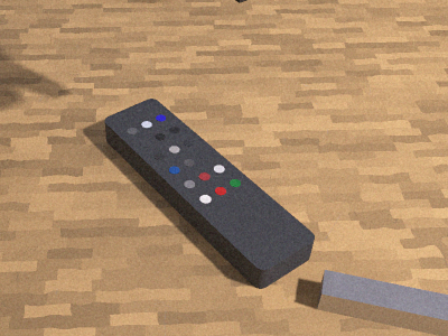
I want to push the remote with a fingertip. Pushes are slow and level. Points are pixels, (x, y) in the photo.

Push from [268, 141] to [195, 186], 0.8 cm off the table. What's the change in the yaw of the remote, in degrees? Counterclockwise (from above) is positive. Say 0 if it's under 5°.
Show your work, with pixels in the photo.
In the photo, it goes mostly left.
The center of mass is at [200, 183].
The push's line passes through the center of mass.
Pushing left, through the center of mass, slides it with almost no turn.
Answer: 0
